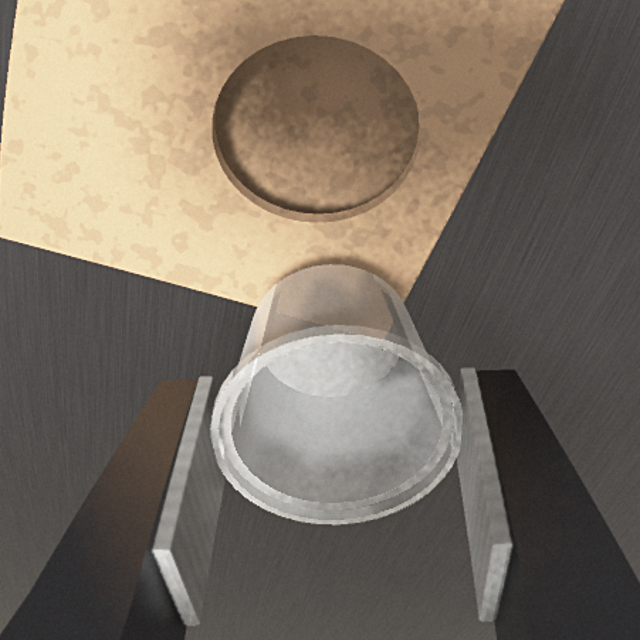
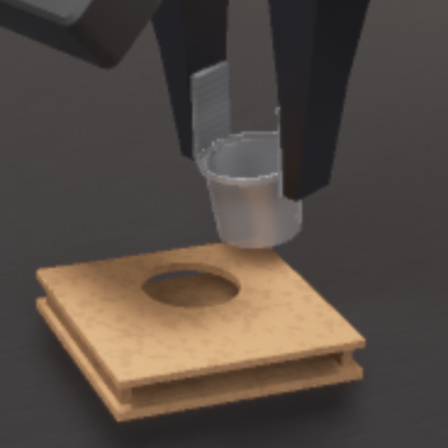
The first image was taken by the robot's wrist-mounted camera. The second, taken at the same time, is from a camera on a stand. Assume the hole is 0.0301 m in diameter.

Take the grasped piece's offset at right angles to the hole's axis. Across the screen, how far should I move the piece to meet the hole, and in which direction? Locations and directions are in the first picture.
4.2 mm to the left

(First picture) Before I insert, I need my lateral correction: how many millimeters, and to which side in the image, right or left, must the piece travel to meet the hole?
4.2 mm, left

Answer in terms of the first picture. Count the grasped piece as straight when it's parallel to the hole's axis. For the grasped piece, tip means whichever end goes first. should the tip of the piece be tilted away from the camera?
no

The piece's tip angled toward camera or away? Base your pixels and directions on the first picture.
away

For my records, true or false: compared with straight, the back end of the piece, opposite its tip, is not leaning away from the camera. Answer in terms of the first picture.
True

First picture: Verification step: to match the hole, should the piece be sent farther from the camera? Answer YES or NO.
NO

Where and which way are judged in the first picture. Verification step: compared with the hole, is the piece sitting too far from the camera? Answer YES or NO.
YES

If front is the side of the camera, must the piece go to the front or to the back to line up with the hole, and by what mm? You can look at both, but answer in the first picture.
To the front, 30.4 mm.

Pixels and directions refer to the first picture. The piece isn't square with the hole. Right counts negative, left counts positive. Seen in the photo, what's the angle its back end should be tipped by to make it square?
3°

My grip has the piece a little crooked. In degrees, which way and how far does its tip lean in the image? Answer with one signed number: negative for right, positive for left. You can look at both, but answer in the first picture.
3°
